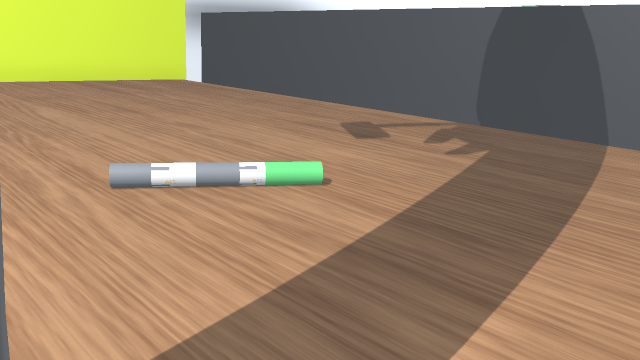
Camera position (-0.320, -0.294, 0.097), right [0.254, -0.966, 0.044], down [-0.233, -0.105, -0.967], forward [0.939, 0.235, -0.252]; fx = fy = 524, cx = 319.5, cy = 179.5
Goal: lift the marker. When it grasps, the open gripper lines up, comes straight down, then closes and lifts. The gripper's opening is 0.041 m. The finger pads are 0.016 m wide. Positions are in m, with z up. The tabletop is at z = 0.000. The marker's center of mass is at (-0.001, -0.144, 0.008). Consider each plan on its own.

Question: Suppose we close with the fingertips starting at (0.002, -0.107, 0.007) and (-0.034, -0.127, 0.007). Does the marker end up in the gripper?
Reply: Yes.

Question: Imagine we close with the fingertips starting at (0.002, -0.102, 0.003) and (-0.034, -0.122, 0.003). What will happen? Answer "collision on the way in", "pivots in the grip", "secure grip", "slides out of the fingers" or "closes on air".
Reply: secure grip

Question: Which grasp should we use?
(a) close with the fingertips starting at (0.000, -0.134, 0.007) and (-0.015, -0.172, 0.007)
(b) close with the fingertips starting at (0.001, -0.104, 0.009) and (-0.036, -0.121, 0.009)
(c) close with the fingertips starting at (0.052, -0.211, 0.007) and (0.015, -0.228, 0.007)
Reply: (b)

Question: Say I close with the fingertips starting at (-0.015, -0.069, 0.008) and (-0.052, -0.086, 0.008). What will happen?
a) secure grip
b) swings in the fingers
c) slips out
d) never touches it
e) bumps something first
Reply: a

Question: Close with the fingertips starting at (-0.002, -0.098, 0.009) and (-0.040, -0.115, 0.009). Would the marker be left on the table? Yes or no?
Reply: No

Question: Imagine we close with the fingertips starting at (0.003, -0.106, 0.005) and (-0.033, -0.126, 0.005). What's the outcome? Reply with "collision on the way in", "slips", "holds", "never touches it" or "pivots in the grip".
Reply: holds
